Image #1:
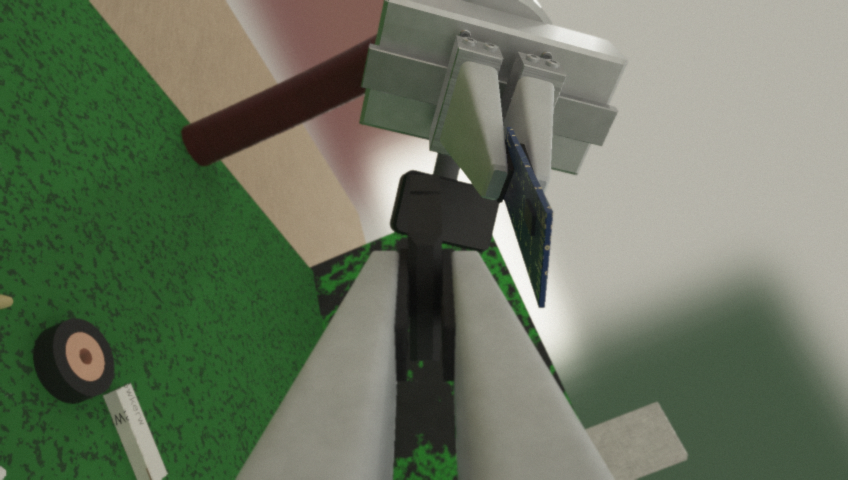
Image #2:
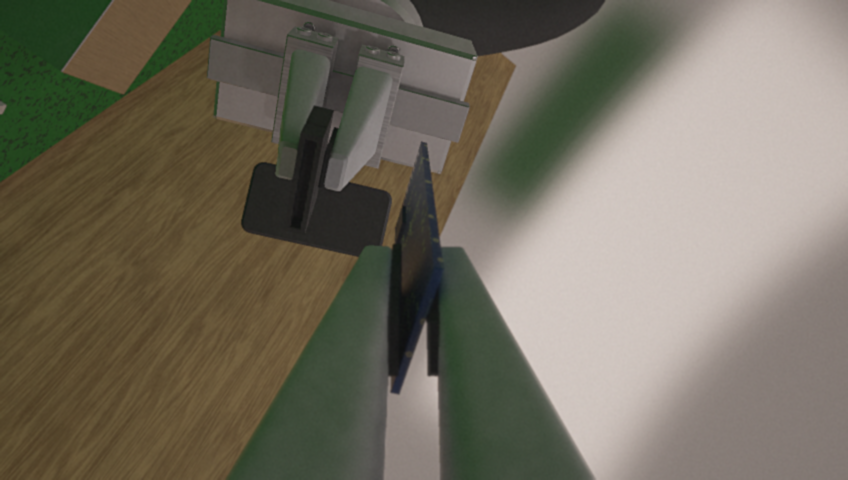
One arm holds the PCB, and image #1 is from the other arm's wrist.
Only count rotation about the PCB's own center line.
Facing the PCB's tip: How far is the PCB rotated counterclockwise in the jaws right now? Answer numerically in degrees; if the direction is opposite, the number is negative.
+16

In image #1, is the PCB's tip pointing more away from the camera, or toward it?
Toward
